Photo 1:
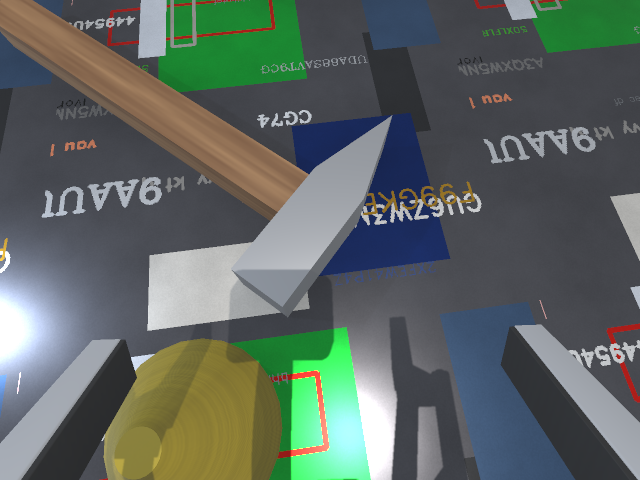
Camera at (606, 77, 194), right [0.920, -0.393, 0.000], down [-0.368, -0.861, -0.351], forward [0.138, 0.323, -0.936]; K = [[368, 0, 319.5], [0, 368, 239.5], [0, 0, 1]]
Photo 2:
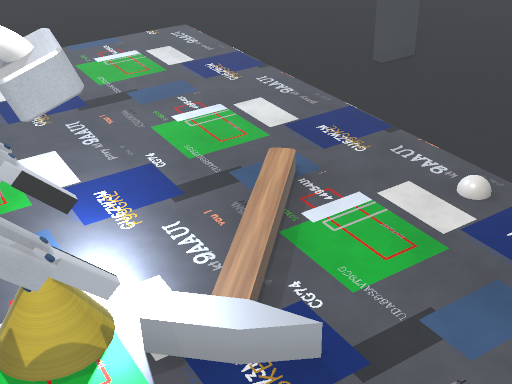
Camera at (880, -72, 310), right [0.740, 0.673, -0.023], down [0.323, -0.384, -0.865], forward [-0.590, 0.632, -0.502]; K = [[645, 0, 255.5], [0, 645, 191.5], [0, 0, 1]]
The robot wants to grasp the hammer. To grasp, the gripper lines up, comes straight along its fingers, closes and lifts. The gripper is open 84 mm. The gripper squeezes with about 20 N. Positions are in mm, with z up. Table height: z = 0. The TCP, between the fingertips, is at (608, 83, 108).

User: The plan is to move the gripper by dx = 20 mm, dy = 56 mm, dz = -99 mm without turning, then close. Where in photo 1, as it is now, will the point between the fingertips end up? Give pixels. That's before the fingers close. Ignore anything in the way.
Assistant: (313, 249)

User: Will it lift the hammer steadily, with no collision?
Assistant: No.

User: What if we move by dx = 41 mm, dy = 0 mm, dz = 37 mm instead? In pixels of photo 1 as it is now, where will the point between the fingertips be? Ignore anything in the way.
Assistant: (577, 220)

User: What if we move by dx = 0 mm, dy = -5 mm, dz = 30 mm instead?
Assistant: (333, 374)
